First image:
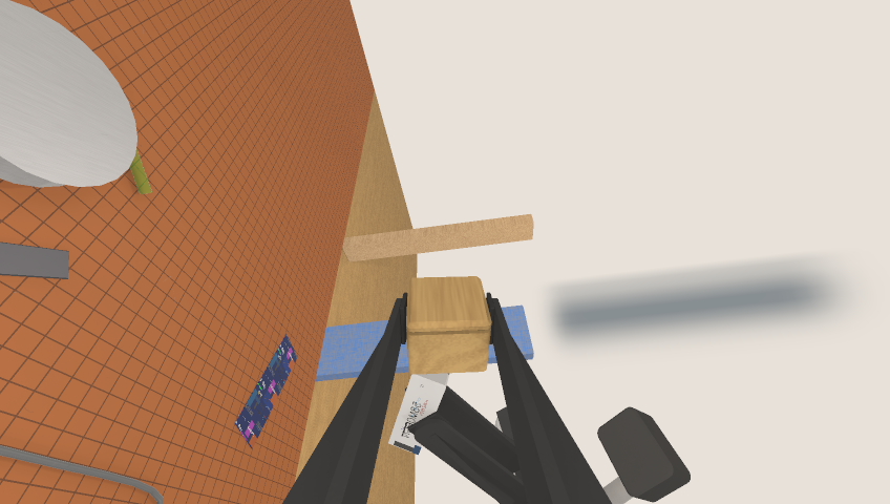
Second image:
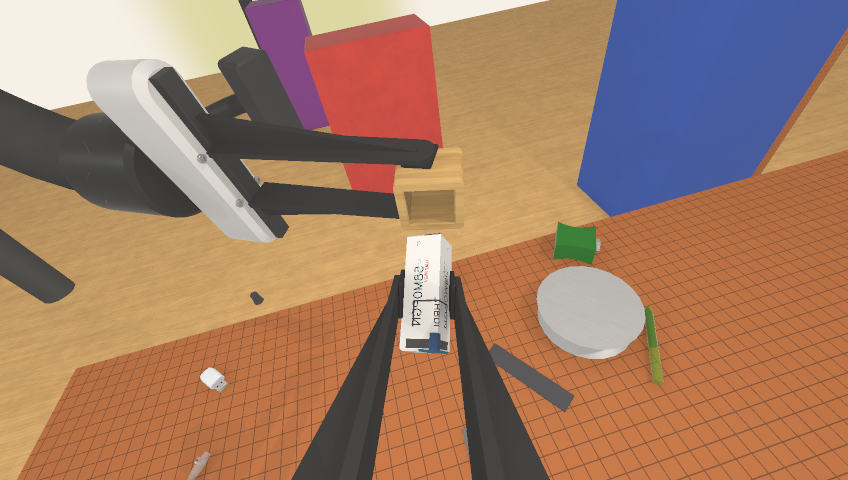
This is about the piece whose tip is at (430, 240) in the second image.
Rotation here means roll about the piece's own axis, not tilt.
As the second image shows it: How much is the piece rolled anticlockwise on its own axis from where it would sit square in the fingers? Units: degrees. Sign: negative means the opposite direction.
+21
